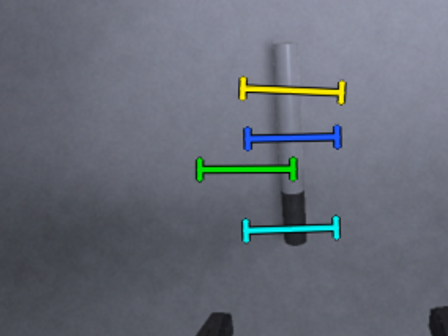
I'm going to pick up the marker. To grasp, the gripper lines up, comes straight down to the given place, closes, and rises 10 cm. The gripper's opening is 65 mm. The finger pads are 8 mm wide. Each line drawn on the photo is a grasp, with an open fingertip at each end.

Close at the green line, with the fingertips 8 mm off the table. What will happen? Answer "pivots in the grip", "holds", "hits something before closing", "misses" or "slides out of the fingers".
hits something before closing
